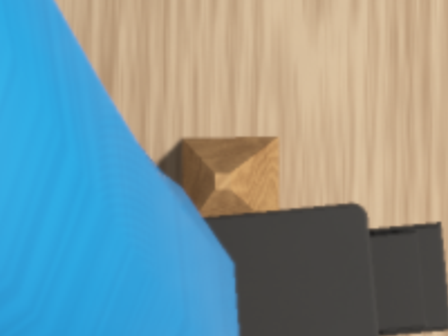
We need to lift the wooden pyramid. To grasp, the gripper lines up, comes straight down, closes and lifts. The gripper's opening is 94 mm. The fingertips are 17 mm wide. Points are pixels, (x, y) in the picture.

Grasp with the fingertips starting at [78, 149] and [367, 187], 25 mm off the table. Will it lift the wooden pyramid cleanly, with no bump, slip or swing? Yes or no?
Yes
